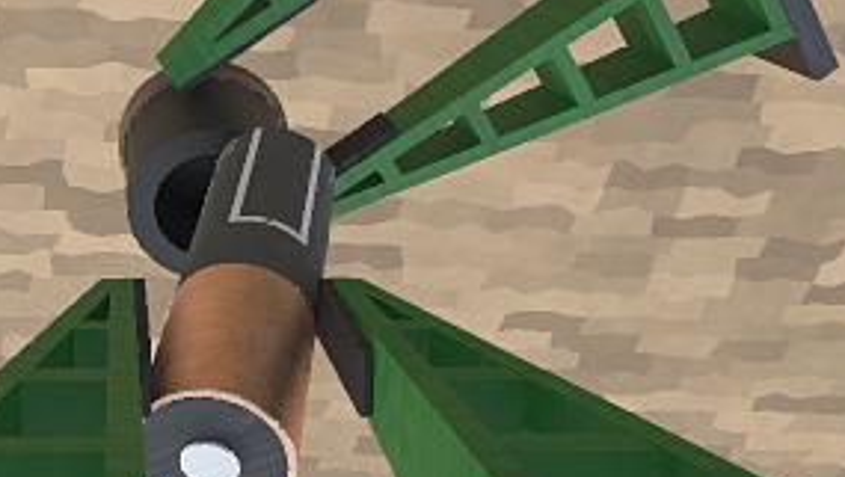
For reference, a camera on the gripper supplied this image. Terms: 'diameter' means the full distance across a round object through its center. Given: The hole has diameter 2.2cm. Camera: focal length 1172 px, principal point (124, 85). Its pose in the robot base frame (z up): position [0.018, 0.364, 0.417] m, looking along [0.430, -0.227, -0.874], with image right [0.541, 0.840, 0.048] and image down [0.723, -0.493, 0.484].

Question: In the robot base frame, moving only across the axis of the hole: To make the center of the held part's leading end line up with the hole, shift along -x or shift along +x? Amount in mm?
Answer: 2.5 mm +x

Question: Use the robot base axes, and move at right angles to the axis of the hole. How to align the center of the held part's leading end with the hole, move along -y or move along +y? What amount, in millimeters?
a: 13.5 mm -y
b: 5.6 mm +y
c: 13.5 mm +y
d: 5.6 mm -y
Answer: a

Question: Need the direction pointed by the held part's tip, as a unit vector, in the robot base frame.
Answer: [0.20, 0.20, -0.96]

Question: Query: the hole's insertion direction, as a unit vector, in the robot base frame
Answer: [0.10, -0.01, -1.00]

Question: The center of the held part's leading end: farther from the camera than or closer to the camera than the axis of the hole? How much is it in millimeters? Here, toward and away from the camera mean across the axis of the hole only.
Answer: 7.1 mm closer

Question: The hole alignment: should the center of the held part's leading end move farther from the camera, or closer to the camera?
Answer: farther

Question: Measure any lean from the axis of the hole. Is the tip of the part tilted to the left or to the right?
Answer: The tip is tilted to the right.

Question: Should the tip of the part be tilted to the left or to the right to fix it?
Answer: The tip should be tilted to the left.
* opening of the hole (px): (213, 206)
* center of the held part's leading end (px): (275, 179)
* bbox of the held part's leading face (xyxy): [216, 126, 335, 230]
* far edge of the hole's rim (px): (224, 256)
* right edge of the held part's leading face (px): (335, 174)
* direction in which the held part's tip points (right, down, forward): [0.23, -0.42, 0.88]
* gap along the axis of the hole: 7.2 mm
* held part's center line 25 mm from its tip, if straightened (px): (295, 256)
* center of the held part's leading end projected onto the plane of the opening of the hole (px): (270, 160)
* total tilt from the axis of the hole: 14°
